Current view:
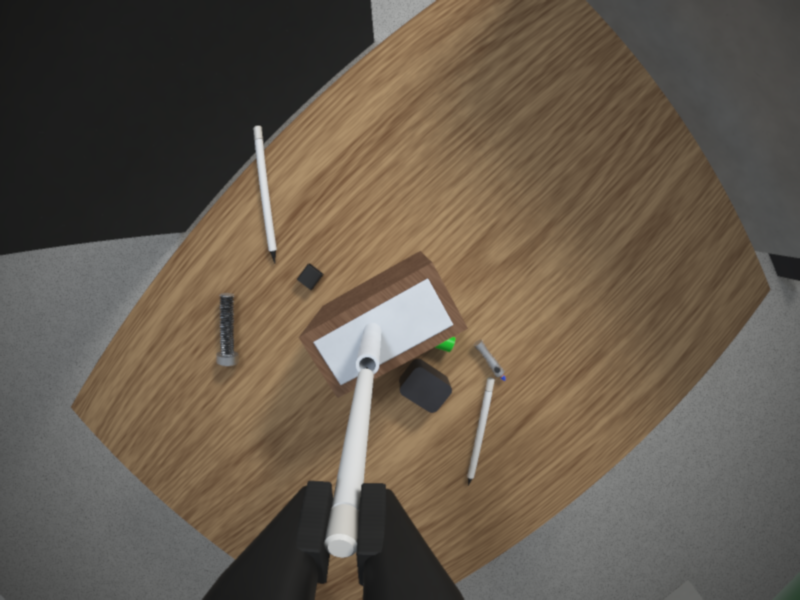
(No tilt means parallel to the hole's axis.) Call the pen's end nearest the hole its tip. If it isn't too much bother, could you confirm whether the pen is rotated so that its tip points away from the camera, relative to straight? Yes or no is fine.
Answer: Yes
